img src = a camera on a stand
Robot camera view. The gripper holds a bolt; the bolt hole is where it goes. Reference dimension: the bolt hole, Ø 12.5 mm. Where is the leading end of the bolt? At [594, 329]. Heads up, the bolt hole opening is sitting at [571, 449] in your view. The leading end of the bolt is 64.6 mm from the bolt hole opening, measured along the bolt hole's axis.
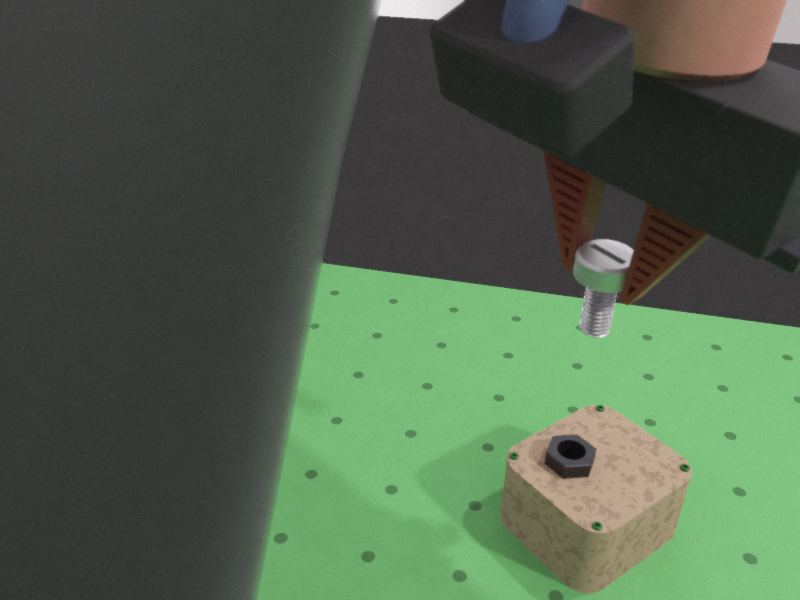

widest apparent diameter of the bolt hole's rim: 29 px
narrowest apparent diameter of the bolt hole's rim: 19 px
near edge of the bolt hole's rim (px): [569, 459]
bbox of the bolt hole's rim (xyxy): [557, 439, 585, 459]
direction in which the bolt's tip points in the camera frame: [0.01, 0.81, 0.58]
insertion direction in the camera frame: [-0.01, 0.84, 0.54]
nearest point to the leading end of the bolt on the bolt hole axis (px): [592, 328]
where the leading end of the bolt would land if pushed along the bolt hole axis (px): [573, 450]
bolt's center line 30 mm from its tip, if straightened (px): [606, 263]
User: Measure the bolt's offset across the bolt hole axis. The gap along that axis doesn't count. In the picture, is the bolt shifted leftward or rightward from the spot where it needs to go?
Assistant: It's shifted rightward.
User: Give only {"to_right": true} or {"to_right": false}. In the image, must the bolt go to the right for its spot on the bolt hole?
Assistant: {"to_right": false}
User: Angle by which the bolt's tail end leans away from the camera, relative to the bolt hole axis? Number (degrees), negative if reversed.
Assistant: -3
